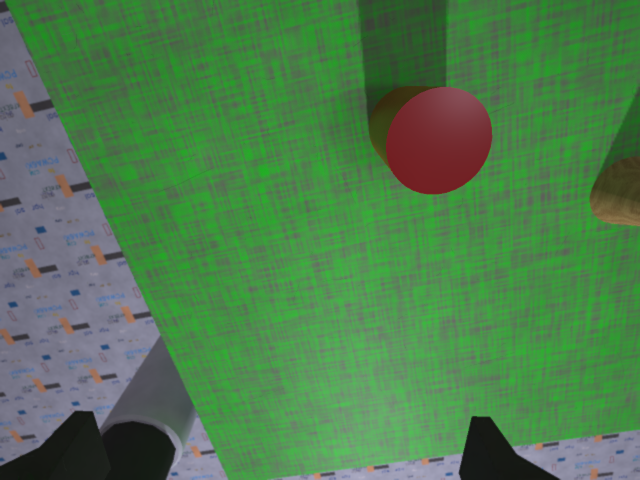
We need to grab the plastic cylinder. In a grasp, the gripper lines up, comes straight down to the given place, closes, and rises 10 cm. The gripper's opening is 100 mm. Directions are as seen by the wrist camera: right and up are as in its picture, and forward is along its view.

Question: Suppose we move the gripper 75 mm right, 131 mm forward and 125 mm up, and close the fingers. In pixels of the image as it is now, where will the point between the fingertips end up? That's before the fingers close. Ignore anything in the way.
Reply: [422, 131]

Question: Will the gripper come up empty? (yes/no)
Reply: no

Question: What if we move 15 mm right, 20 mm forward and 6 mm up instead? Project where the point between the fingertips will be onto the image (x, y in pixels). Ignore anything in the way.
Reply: [334, 392]

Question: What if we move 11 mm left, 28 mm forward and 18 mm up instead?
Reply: [259, 349]
